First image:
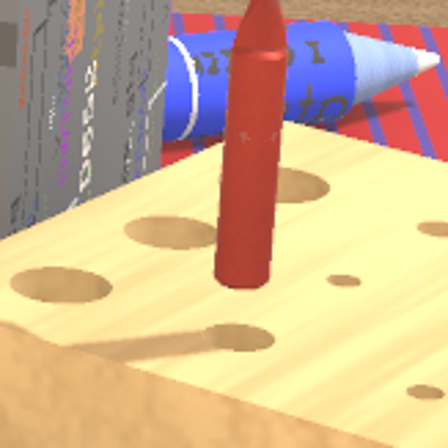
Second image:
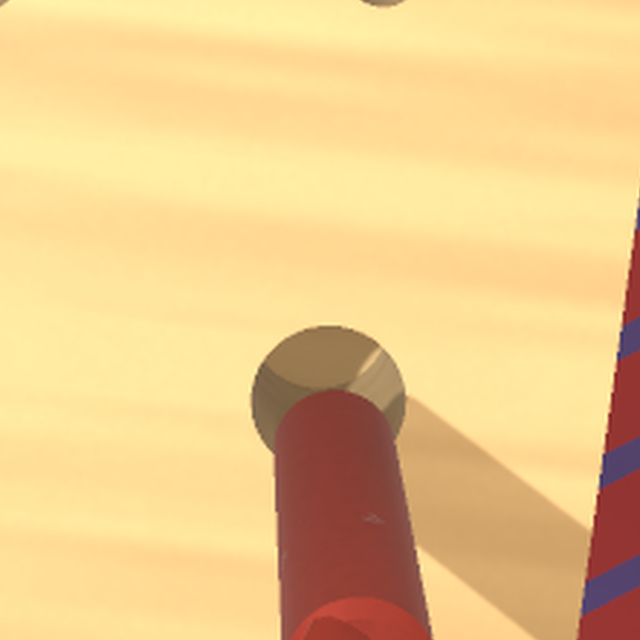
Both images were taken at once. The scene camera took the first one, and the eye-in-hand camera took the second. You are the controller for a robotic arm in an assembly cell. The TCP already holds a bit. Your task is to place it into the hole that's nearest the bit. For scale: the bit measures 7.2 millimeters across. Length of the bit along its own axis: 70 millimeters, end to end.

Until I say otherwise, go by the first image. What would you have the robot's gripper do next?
It's lined up and straight, so push it straight in.
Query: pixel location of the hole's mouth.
x=237, y=337
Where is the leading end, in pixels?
x=241, y=282
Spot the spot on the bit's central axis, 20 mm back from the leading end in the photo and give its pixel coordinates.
x=253, y=132
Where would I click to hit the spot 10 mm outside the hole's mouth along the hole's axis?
x=243, y=263
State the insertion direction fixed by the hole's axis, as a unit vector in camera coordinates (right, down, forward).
[-0.08, 0.94, 0.34]
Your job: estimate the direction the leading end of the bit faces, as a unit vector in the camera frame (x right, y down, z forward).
[-0.08, 0.94, 0.34]
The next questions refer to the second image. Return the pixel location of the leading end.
x=333, y=445
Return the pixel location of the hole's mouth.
x=328, y=401
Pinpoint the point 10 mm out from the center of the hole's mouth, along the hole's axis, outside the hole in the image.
x=335, y=457
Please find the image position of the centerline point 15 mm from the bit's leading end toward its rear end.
x=345, y=542
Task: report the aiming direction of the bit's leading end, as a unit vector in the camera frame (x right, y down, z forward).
[0.01, -0.11, 0.99]
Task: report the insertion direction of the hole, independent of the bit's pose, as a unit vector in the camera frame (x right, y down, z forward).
[0.01, -0.11, 0.99]
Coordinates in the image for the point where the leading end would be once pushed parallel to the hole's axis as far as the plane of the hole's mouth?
x=329, y=403
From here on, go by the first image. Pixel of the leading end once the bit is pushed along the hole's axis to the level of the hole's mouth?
x=236, y=337
